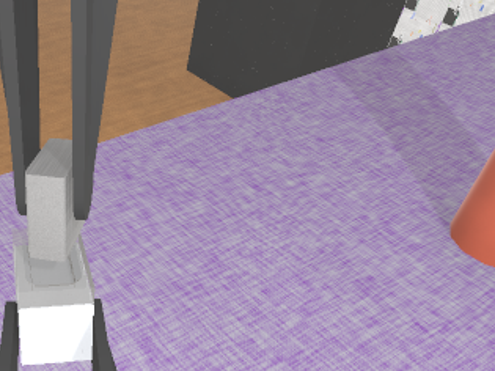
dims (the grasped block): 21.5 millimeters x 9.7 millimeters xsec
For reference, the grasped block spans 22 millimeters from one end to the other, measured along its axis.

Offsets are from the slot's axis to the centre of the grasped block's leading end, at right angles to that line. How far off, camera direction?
2.3 mm too far from the camera.

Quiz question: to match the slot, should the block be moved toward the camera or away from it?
Toward it

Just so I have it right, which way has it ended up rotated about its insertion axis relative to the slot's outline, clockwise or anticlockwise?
Clockwise

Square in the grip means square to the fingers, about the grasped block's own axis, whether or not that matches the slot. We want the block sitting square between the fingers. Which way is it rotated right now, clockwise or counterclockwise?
Right now it's rotated clockwise, by 5°.

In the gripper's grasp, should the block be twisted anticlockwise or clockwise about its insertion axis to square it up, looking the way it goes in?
Anticlockwise

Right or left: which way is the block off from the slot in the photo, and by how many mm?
Right, 2.1 mm

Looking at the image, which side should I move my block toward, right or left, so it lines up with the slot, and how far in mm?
Left, 2.1 mm

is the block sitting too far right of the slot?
yes
